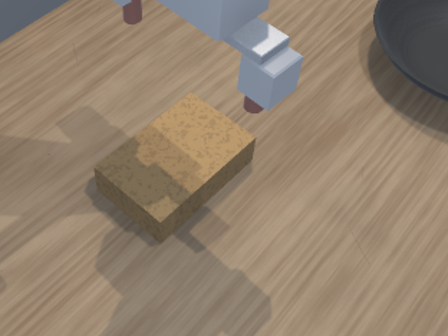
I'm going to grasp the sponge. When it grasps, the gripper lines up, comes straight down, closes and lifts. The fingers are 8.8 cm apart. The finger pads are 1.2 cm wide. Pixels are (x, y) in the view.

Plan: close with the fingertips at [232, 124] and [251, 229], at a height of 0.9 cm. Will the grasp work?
No
